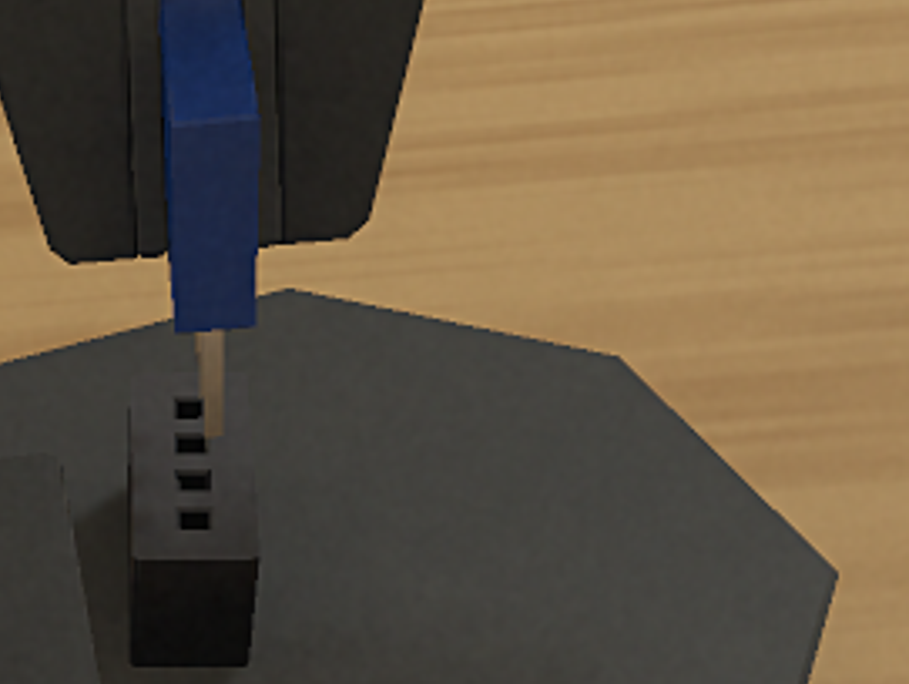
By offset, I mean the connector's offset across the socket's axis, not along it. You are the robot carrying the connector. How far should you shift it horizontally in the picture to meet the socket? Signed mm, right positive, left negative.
-0.8 mm
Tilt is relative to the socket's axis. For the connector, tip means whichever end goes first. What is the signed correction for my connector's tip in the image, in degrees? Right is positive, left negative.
-3°
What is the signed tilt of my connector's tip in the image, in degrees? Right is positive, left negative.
3°
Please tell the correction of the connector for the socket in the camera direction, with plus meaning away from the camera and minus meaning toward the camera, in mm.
-1.3 mm
